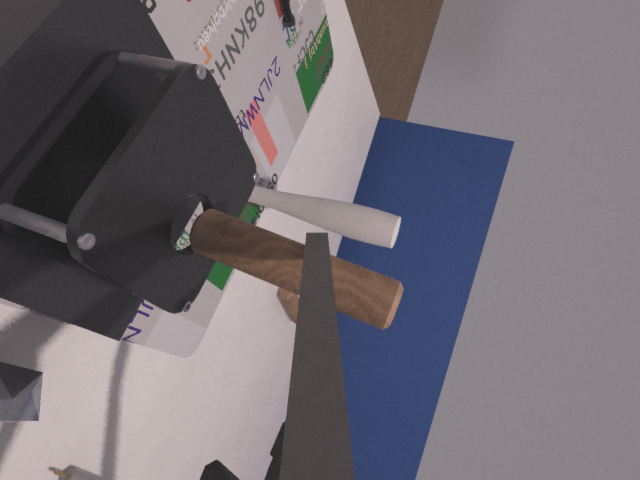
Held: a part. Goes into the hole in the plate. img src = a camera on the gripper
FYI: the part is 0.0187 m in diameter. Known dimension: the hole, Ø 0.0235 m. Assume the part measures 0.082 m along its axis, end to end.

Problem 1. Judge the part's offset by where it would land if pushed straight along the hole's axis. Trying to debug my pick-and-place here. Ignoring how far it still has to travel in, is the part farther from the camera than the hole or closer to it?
Farther

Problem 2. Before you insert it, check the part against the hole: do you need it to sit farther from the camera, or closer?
Closer

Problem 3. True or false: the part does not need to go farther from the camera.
True

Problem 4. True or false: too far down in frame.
True

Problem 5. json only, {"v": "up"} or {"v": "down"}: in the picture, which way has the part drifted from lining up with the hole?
{"v": "down"}

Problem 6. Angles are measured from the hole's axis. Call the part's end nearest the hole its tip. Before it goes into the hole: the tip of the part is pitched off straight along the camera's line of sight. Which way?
Toward the lens

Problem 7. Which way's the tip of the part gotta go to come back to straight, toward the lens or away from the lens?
Away

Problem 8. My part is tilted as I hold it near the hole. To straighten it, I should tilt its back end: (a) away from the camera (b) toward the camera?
b

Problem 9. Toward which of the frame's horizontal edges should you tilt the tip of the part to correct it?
Toward the bottom edge
